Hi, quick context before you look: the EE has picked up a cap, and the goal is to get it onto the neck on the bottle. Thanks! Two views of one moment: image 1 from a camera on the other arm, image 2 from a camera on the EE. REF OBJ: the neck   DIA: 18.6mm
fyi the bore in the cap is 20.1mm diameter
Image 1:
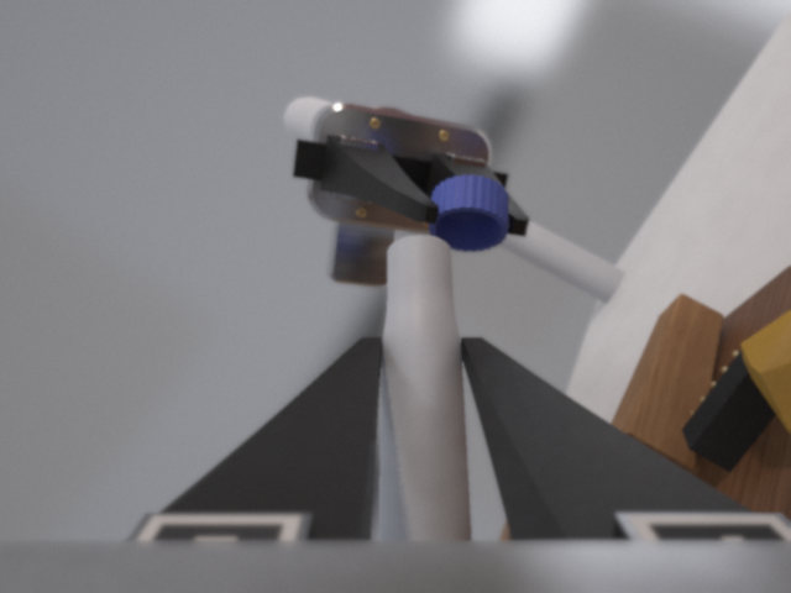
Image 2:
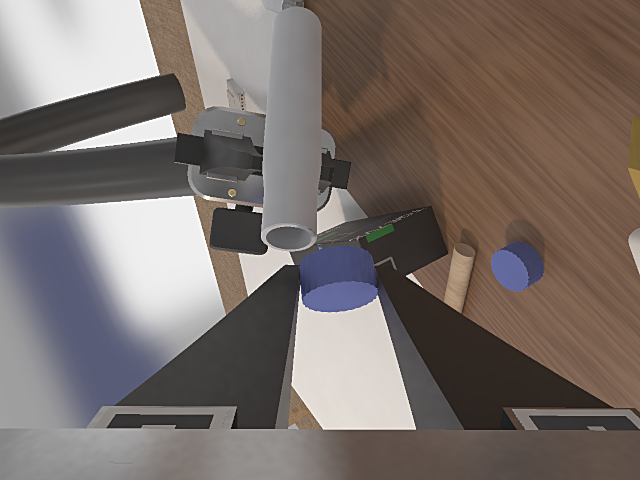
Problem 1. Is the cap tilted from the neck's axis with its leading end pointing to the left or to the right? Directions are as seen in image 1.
Left
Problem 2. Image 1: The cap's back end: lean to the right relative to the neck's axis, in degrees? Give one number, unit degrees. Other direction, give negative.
6
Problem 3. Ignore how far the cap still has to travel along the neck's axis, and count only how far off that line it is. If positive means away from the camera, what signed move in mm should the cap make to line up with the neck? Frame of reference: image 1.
-4.6 mm
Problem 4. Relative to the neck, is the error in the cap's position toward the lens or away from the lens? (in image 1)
Away from the lens
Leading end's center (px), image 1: (468, 230)
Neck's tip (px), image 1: (419, 251)
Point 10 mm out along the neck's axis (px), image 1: (418, 222)
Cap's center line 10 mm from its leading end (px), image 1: (469, 204)
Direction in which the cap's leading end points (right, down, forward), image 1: [-0.11, 0.88, -0.46]
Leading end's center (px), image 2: (335, 264)
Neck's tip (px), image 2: (288, 238)
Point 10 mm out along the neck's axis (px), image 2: (287, 265)
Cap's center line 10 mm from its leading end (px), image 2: (339, 292)
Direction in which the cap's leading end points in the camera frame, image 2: [-0.11, -0.86, 0.49]
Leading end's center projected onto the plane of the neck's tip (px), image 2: (335, 239)
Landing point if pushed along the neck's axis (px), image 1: (469, 256)
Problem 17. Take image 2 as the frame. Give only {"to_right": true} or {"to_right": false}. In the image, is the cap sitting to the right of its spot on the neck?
{"to_right": true}
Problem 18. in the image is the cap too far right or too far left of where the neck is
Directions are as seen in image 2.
too far right
